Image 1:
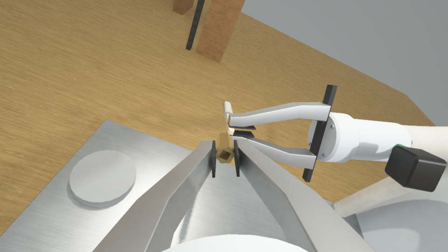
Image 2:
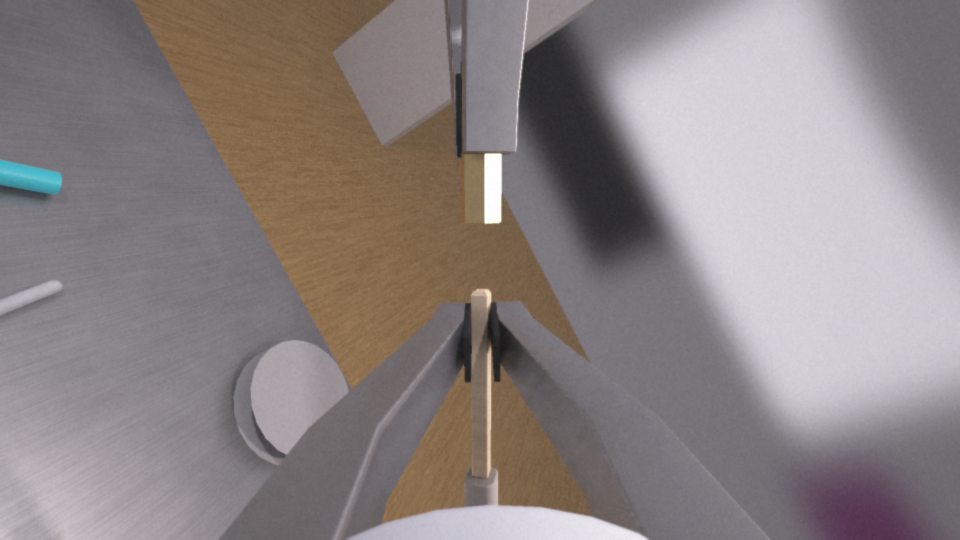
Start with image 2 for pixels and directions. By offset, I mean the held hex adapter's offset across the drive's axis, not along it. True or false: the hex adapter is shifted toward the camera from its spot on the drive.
False
